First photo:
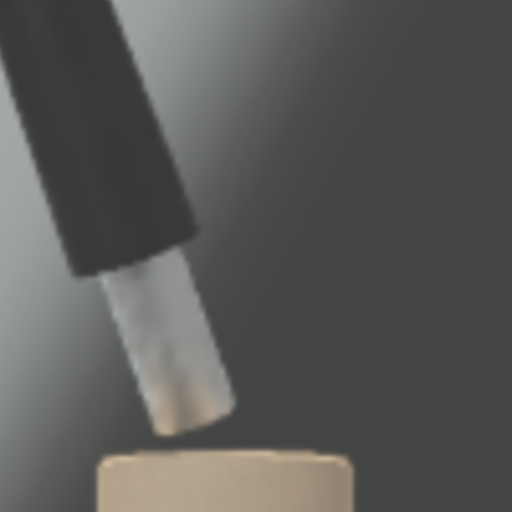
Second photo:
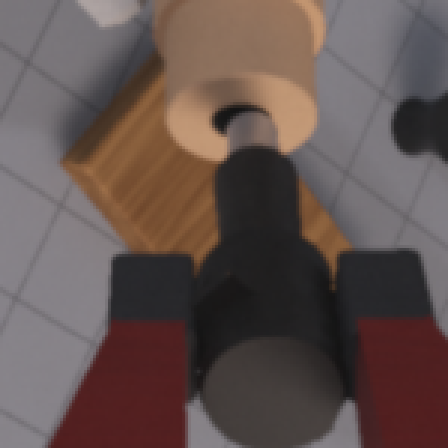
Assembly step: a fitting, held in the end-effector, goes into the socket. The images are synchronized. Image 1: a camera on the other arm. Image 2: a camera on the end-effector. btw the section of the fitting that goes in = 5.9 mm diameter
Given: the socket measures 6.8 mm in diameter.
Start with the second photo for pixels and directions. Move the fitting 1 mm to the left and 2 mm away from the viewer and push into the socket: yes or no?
No. Tilt the fitting's tail end 27 deg away from the viewer, pivoting on its leading end. Then make that move, and push it straight in.
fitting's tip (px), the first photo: x=196, y=418
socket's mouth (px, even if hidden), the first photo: x=225, y=462
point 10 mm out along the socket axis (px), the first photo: x=225, y=320
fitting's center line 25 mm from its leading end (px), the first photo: x=73, y=78
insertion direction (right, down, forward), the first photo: [0.00, 1.00, -0.05]
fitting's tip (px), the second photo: x=251, y=133
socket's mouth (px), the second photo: x=241, y=121
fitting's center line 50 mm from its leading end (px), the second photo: x=271, y=373
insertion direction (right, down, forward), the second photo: [0.04, -0.82, 0.57]
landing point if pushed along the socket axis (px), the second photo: x=251, y=112
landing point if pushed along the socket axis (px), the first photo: x=196, y=461

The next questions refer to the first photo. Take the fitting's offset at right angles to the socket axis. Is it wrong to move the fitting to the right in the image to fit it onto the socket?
No

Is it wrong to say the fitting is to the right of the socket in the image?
Yes
